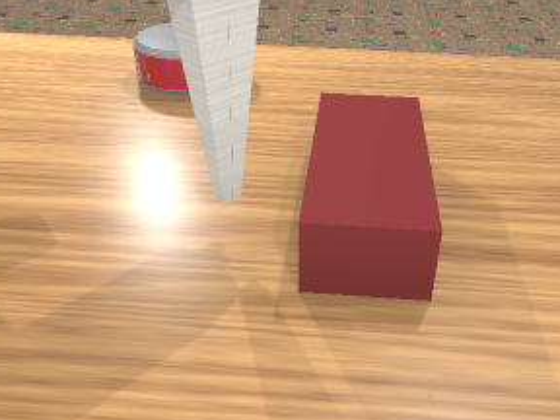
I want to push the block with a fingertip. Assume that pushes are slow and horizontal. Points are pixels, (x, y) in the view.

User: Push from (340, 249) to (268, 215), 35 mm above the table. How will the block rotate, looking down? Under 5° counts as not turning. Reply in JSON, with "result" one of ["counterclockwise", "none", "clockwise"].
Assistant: {"result": "clockwise"}
